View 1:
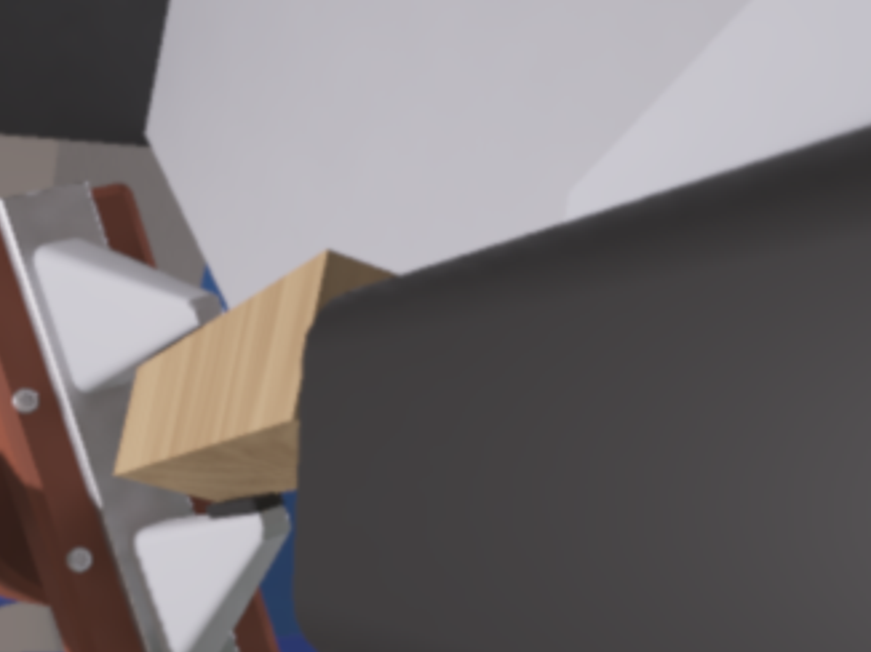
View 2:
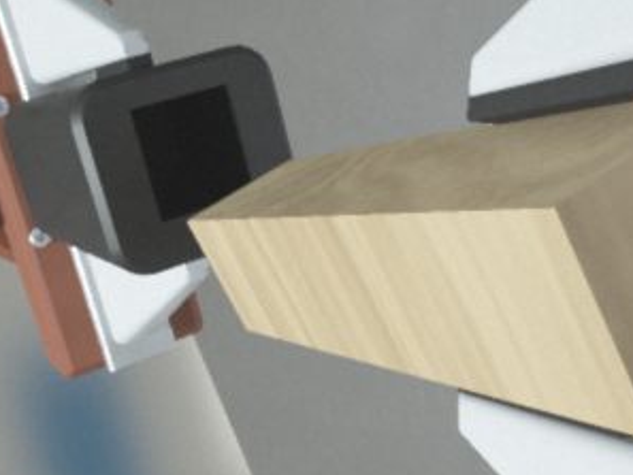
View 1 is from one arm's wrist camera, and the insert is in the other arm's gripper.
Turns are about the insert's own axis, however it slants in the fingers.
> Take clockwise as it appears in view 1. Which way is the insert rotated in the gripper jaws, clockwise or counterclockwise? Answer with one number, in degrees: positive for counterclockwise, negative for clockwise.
-31

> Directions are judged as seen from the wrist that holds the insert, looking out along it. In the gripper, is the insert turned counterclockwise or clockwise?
counterclockwise

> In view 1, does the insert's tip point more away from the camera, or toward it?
toward

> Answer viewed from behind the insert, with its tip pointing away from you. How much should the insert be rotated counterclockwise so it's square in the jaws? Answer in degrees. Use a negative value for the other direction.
-31
